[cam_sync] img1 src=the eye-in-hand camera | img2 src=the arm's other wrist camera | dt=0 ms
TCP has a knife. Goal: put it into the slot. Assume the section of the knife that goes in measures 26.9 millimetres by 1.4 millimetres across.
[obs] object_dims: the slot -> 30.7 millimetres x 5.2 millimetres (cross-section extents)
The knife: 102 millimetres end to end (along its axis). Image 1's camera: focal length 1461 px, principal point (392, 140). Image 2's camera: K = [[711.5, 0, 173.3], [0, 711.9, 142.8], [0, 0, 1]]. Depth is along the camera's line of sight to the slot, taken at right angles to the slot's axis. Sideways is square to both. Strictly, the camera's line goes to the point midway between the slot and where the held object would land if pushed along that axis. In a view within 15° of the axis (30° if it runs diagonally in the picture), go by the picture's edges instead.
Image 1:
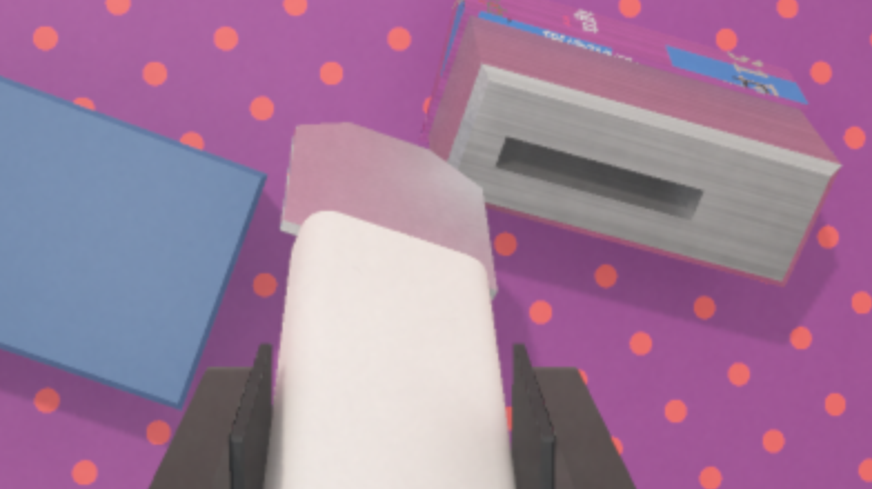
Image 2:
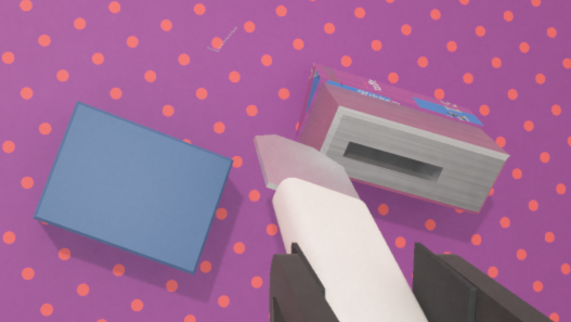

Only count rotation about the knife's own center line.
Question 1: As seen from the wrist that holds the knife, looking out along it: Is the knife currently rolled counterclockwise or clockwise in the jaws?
clockwise

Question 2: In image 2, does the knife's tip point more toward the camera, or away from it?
away
